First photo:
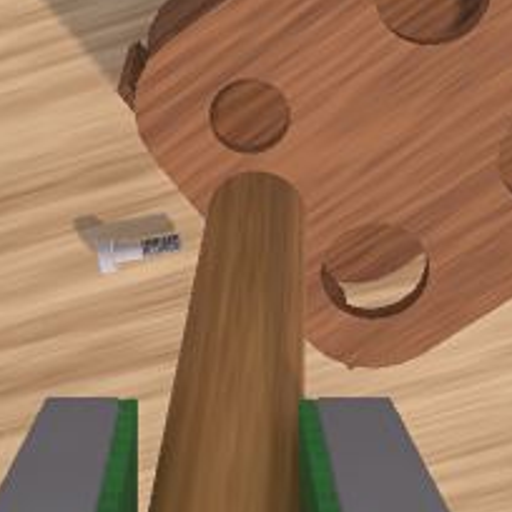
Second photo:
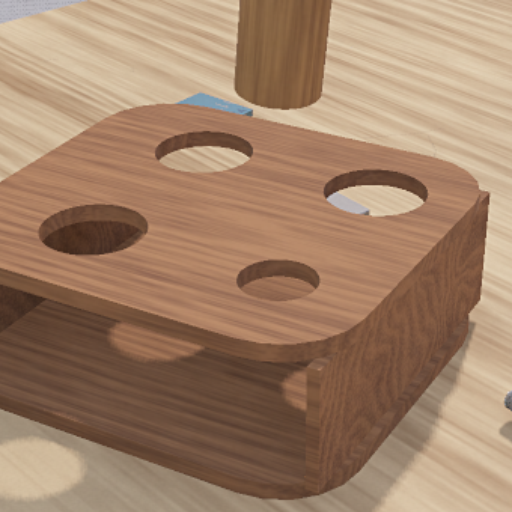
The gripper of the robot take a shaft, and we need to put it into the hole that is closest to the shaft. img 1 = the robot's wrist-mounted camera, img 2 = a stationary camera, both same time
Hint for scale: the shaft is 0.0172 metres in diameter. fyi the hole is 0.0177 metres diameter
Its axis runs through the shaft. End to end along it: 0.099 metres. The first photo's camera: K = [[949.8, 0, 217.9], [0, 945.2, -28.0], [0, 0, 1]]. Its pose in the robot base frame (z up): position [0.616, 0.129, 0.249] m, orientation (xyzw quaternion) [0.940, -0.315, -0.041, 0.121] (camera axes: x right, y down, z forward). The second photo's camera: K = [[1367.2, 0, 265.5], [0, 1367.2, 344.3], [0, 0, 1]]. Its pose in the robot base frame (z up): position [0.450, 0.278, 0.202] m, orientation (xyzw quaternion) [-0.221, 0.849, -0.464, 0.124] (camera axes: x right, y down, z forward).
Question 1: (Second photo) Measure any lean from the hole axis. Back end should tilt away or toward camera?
away
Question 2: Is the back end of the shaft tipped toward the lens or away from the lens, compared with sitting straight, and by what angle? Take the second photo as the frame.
Toward the lens, 4°
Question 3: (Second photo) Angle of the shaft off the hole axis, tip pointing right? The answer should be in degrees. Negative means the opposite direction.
-5
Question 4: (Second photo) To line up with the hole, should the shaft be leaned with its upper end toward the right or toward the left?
Its upper end should be leaned toward the left.
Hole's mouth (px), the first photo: (249, 116)
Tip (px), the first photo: (257, 214)
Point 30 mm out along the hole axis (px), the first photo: (254, 180)
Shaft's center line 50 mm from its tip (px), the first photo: (234, 433)
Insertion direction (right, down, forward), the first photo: [0.00, -0.25, 0.97]
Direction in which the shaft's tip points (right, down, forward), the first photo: [0.10, -0.30, 0.95]
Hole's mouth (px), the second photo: (278, 279)
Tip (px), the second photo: (277, 89)
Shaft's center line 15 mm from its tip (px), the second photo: (284, 16)
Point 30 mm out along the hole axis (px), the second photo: (278, 149)
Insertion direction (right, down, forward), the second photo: [0.01, 0.84, 0.54]
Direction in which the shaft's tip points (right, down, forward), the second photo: [-0.08, 0.80, 0.59]
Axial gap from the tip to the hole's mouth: 42.7 mm
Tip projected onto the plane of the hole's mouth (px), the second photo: (278, 279)
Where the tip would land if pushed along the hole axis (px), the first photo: (249, 116)
